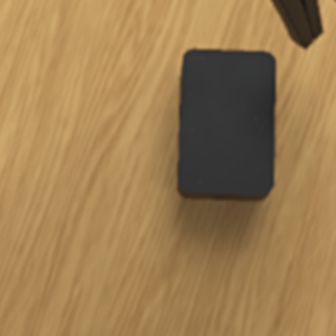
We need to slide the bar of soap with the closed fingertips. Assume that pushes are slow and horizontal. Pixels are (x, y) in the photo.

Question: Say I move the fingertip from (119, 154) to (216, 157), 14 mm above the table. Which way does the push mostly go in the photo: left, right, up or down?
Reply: right

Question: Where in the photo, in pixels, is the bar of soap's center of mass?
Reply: (226, 125)

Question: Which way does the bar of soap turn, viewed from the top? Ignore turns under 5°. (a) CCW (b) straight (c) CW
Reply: a
